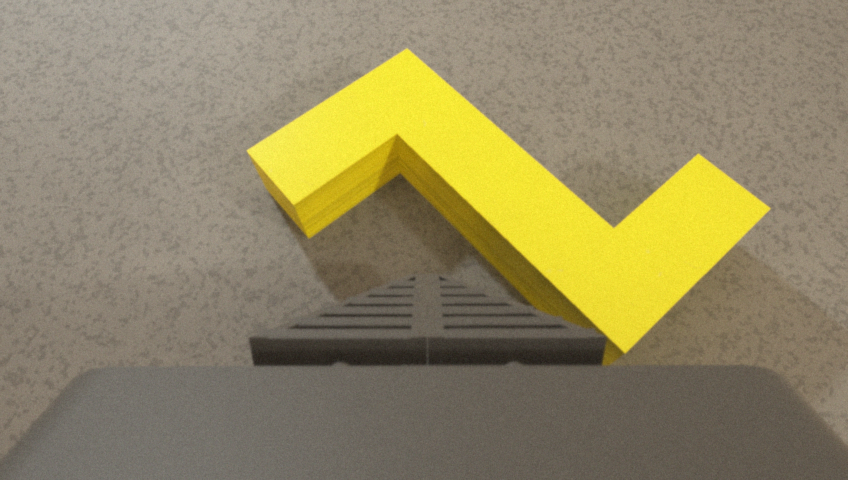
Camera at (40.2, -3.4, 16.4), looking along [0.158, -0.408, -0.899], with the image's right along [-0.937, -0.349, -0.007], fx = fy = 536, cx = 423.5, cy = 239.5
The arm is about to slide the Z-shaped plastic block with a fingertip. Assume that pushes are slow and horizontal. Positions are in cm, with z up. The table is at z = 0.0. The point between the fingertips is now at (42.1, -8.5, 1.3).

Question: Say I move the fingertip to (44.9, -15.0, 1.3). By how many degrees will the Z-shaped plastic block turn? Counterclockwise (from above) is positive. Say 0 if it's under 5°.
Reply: -13

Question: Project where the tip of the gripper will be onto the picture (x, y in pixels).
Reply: (418, 109)

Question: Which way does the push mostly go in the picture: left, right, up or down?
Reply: up

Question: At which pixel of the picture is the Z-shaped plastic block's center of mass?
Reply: (496, 197)

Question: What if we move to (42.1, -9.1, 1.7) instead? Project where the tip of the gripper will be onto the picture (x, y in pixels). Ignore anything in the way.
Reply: (434, 276)

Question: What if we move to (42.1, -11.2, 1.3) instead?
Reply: (456, 223)

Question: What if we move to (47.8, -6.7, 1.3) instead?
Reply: (228, 288)

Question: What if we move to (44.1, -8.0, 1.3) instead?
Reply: (356, 292)
